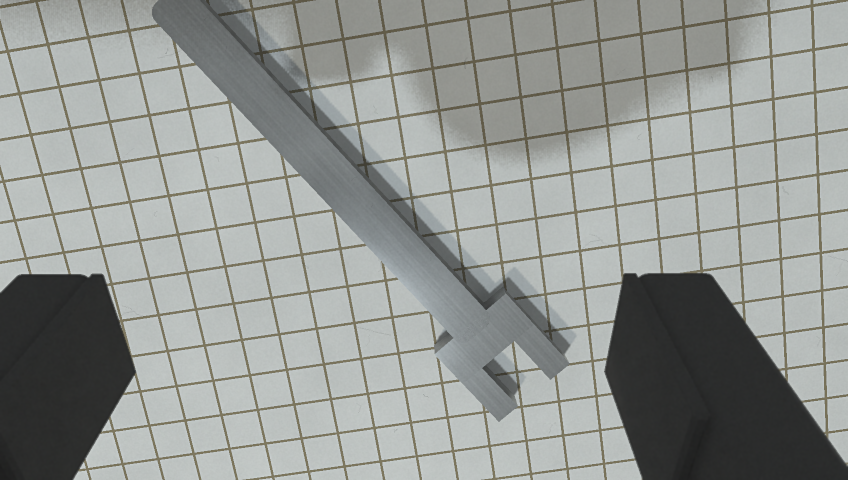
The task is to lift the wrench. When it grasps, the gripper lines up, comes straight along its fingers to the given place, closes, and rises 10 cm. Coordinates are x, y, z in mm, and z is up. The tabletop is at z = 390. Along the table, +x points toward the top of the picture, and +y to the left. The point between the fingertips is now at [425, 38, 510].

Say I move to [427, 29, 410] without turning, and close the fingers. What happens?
The fingers miss it, and close on air.
